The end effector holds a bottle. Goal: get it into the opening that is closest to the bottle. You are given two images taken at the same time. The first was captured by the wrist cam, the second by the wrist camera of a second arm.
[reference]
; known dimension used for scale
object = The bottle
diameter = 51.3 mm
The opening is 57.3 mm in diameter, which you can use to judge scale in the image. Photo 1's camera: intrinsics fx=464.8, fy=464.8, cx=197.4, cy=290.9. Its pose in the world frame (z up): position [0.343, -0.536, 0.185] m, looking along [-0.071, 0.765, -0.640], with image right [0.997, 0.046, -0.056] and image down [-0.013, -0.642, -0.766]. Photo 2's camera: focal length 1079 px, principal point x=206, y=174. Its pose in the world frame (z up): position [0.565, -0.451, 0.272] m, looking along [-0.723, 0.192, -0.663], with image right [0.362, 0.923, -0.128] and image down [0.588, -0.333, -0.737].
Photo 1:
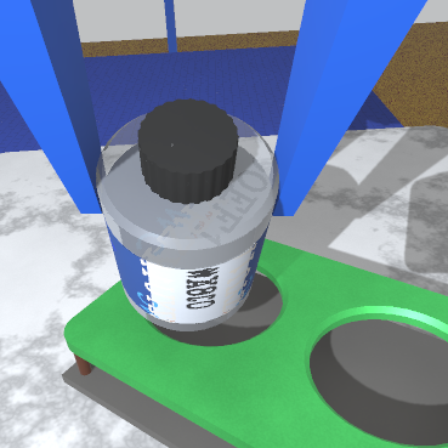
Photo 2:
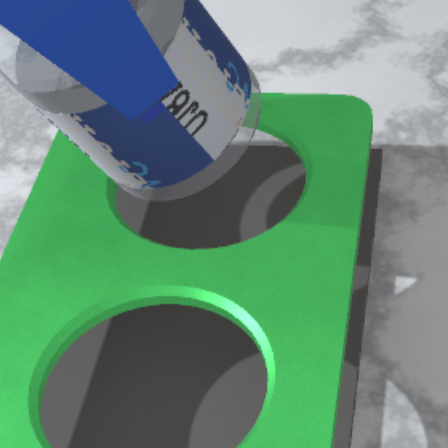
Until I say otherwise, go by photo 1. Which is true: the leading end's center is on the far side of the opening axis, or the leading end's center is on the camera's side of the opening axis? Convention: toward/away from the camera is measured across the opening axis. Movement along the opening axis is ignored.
camera's side
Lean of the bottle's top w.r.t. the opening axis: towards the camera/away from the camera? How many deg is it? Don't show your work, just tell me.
towards, 24 degrees
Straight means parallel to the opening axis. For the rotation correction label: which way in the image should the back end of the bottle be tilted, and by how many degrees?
Left, 3°
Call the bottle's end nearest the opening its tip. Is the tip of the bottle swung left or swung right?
It's swung left.
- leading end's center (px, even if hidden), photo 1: x=187, y=272
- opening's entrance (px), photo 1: x=212, y=292
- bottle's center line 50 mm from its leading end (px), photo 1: x=187, y=191
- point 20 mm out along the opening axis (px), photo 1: x=211, y=252
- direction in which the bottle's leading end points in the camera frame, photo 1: [-0.02, 0.44, 0.90]
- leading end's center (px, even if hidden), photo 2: x=184, y=126
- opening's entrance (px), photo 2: x=208, y=174
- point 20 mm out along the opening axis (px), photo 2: x=199, y=121
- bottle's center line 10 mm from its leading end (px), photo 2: x=168, y=108
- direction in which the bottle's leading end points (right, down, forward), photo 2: [0.45, 0.48, 0.75]
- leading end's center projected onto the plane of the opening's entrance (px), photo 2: x=190, y=157
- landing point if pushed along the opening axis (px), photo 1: x=189, y=295
